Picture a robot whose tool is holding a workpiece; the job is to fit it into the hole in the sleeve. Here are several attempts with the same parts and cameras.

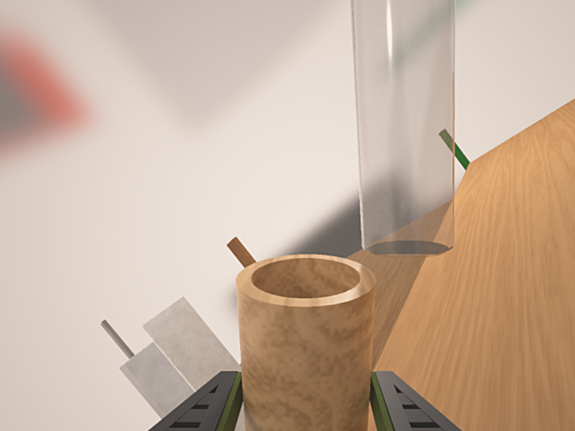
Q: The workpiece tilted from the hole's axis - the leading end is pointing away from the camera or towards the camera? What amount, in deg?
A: Towards, 2.5°

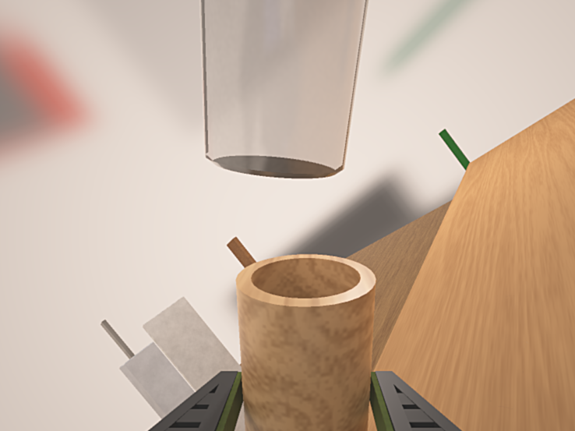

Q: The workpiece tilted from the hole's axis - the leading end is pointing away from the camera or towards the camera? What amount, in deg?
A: Away, 9.1°

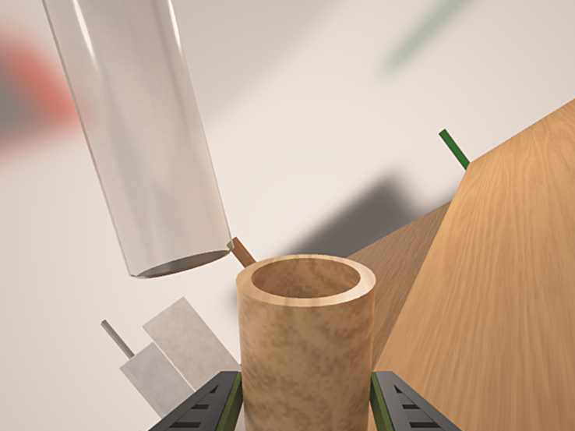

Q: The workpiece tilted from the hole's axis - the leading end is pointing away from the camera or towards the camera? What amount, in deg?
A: Towards, 6.9°

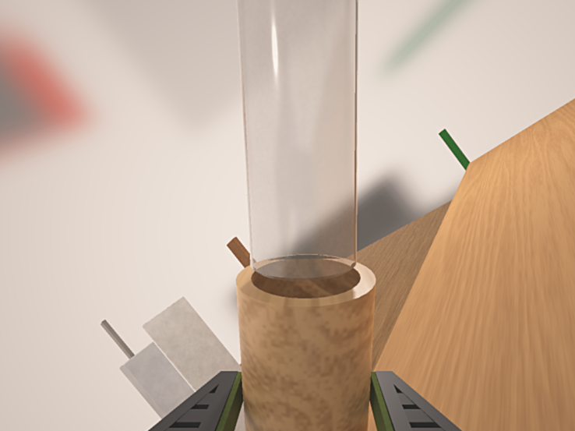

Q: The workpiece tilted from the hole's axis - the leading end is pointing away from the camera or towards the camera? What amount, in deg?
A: Towards, 3.6°

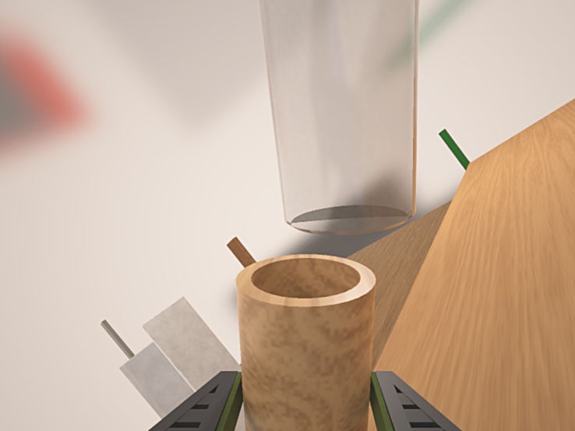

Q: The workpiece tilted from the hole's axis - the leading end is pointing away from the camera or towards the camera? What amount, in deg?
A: Away, 4.1°

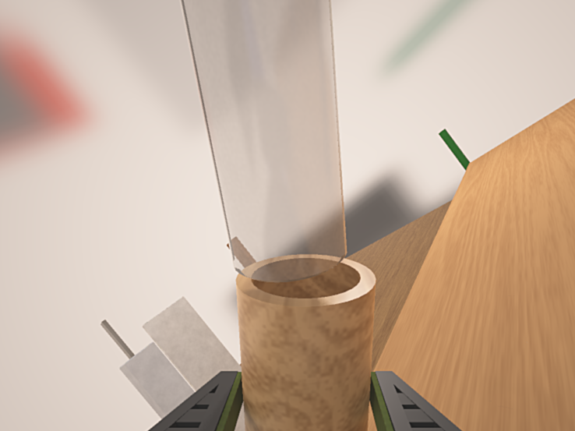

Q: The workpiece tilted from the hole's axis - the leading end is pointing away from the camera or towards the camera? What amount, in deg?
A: Away, 5.5°
